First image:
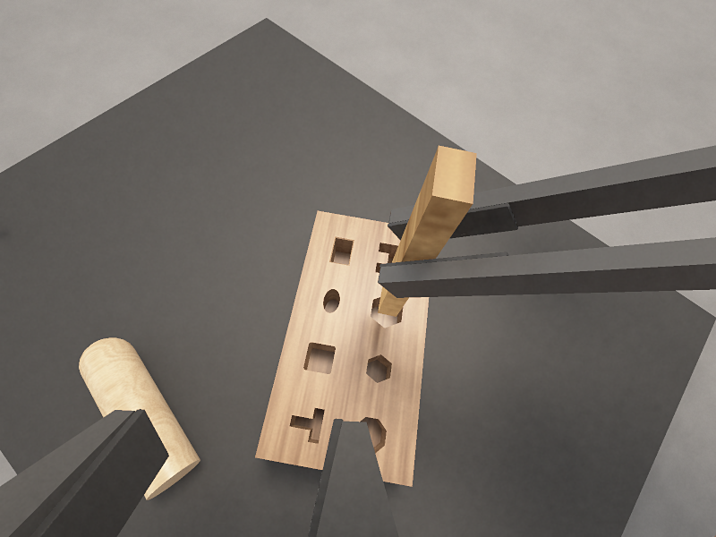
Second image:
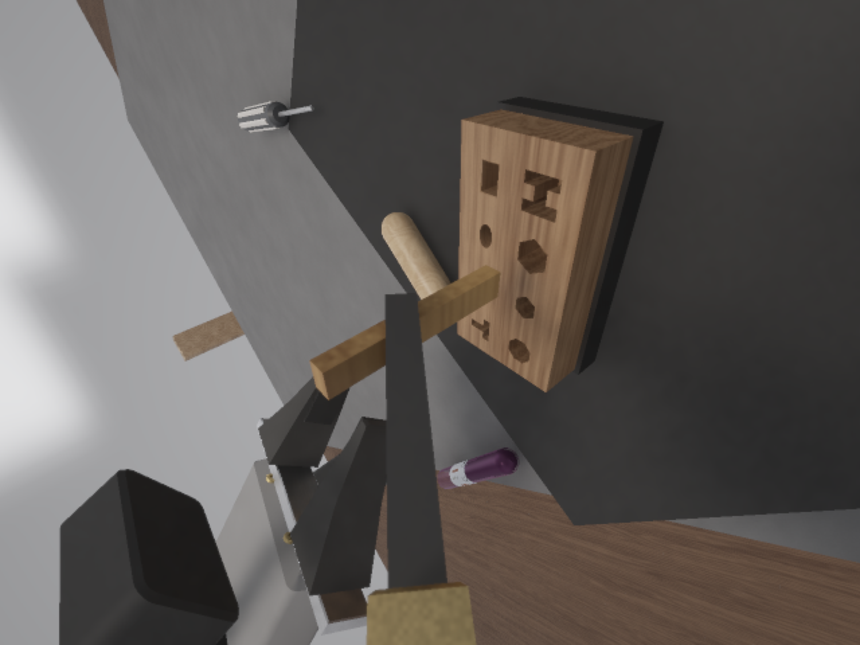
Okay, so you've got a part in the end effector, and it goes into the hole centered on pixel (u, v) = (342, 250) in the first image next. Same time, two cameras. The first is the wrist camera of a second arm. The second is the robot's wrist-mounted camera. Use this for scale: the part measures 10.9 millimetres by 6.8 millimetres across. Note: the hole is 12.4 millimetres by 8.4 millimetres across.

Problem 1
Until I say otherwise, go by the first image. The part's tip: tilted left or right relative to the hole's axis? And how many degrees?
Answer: left, 1°
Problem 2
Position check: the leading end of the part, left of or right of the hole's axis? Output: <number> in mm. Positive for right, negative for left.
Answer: 22.6
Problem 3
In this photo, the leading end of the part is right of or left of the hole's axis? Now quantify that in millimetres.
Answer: right, 22.6 mm
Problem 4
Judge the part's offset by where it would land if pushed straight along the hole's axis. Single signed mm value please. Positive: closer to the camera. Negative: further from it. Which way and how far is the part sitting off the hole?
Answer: 26.8
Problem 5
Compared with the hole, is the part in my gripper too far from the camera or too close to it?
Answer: It's too close to the camera.
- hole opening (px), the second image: (489, 178)
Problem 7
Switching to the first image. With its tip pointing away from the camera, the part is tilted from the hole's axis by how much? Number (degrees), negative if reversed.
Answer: 0
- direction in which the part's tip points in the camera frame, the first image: [-0.07, 0.39, 0.92]
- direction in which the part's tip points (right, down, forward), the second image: [0.74, -0.43, 0.52]
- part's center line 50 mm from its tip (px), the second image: (384, 343)
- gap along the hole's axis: 20.8 mm
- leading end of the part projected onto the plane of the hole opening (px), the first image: (382, 315)
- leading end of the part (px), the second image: (491, 281)
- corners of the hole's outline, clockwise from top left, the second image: (481, 160), (498, 165), (496, 197), (480, 191)
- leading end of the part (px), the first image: (389, 300)
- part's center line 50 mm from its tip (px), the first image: (422, 236)
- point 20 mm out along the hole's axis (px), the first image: (342, 229)
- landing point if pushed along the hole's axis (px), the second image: (527, 261)
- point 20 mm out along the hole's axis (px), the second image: (451, 193)
